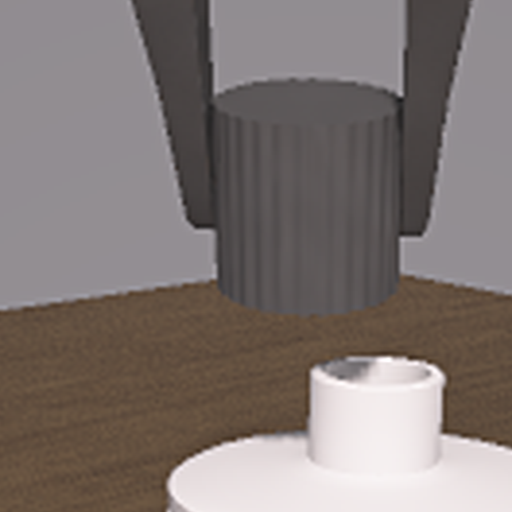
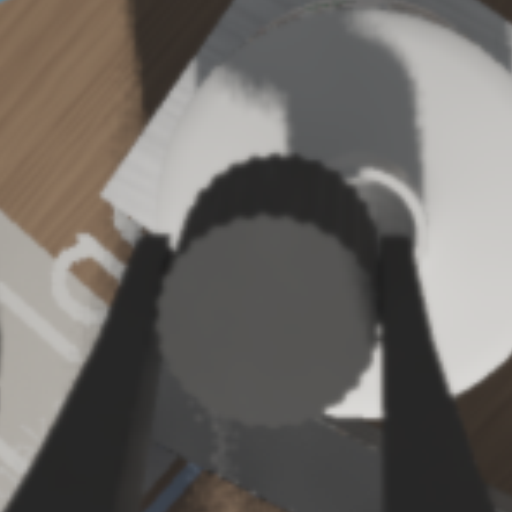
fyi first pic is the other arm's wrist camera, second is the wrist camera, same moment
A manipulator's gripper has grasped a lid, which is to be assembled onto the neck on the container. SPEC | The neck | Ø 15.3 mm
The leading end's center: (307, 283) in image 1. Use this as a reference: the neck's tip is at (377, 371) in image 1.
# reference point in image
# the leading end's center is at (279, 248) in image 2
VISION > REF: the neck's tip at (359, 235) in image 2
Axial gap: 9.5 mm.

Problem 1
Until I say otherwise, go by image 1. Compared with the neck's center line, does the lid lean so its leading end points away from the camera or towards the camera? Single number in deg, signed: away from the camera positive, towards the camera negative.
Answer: 9

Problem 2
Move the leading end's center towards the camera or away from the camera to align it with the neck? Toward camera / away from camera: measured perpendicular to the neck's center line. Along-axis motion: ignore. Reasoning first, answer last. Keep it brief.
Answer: Leading end at (307, 283), neck at (377, 371)
Gap along the axis ≈ 9.5 mm
Pushed straight on, it lands at (306, 367)
Its miss has a component of 1.6 px away from the camera
Scale that way ≈ 2.0 px/mm
Offset = 1.6 / 2.0 = 0.8 mm
Answer: towards
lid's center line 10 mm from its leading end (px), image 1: (307, 194)
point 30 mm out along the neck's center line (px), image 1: (387, 91)
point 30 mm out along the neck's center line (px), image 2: (359, 296)
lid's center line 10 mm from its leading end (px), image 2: (274, 284)
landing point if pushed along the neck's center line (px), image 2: (284, 232)
